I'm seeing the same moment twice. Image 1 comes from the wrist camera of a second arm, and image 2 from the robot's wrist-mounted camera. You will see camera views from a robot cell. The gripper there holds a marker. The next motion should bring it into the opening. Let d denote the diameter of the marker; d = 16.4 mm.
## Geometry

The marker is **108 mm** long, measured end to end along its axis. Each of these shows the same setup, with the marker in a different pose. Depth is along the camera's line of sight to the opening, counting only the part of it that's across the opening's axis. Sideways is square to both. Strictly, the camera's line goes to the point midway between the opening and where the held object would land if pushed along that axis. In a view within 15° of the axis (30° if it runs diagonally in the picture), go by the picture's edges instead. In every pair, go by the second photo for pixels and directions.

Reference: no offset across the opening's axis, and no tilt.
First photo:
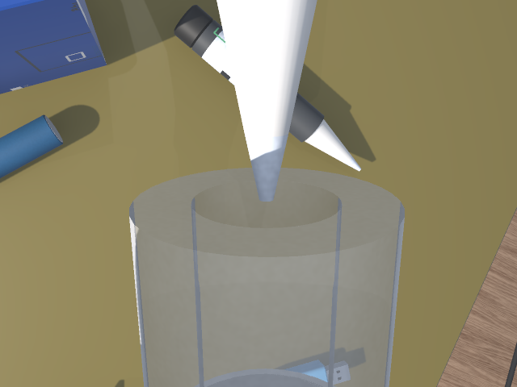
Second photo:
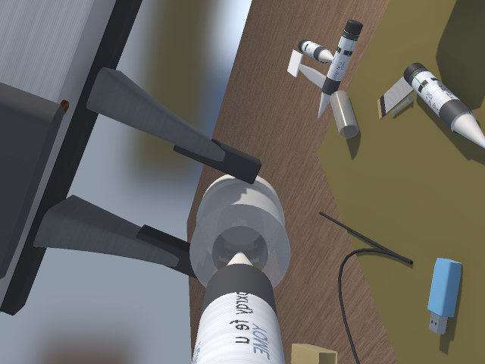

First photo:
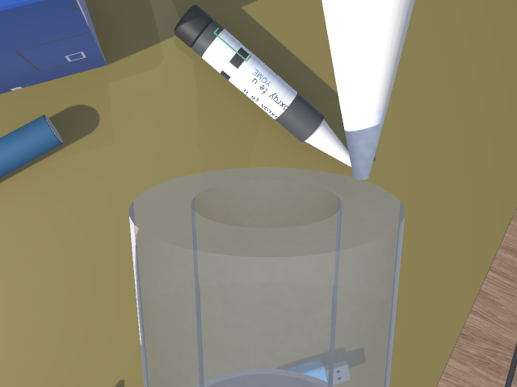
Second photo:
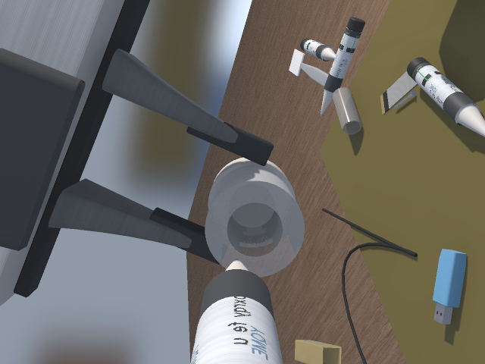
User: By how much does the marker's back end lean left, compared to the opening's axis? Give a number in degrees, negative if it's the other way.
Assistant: 0
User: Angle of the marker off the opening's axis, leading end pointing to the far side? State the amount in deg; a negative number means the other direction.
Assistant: 1
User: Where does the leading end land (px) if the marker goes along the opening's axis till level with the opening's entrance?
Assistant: (236, 257)

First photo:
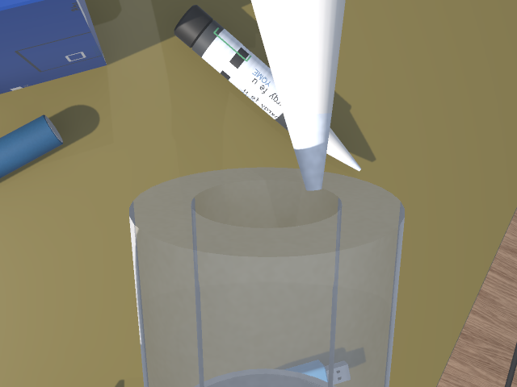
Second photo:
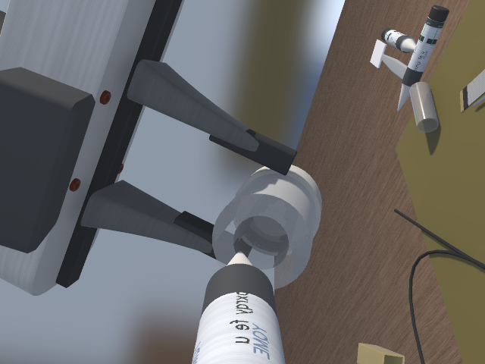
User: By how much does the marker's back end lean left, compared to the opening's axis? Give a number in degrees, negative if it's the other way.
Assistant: -10
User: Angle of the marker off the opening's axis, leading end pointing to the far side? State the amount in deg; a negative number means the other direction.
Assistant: 6
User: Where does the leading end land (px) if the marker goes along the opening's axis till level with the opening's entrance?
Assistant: (241, 250)

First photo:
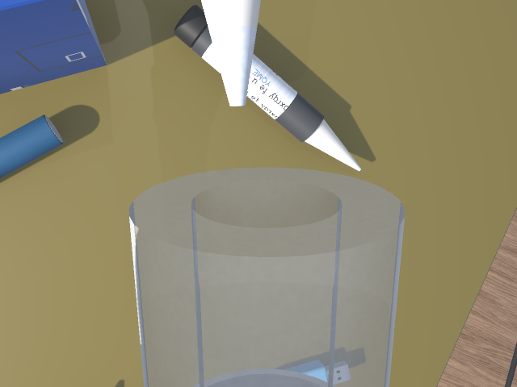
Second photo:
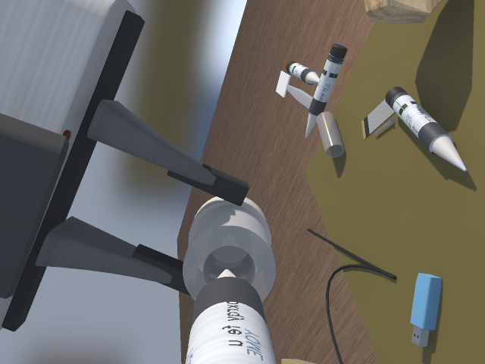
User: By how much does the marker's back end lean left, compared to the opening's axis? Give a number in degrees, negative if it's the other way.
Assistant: -1
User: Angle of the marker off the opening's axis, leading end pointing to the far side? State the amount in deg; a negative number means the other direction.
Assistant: 2
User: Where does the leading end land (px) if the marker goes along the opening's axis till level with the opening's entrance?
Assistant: (227, 260)

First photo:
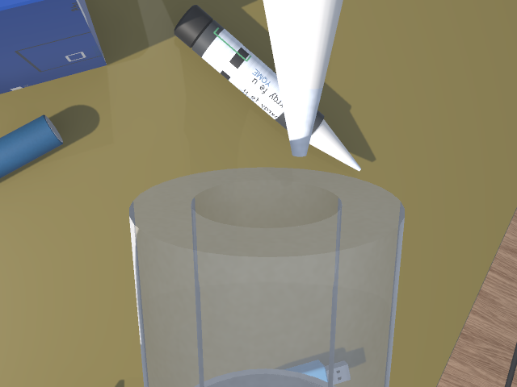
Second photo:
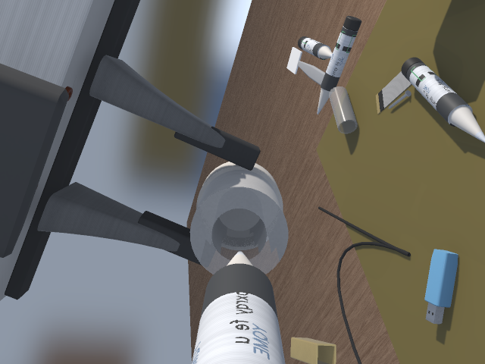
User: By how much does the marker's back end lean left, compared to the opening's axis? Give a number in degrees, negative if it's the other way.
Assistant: 0
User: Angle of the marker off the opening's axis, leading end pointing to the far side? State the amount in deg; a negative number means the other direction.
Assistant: 0
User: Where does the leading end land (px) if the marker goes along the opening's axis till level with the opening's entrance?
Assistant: (240, 248)

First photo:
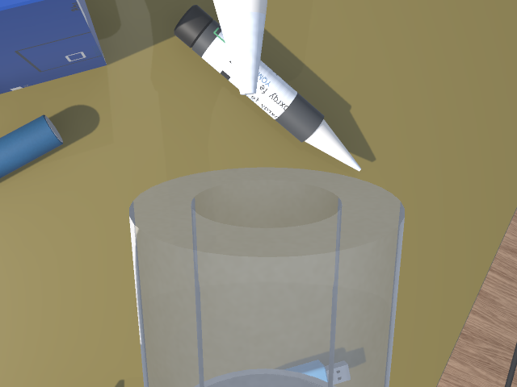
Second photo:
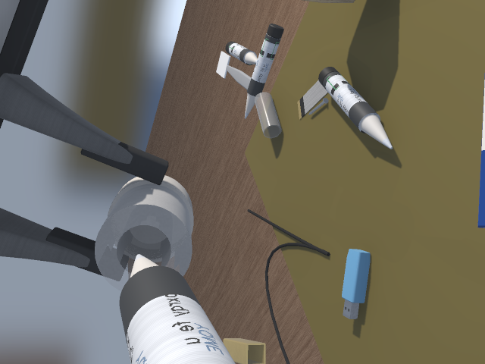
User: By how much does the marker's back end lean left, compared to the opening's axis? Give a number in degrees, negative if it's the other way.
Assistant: -11
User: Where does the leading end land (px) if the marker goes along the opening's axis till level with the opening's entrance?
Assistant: (142, 244)
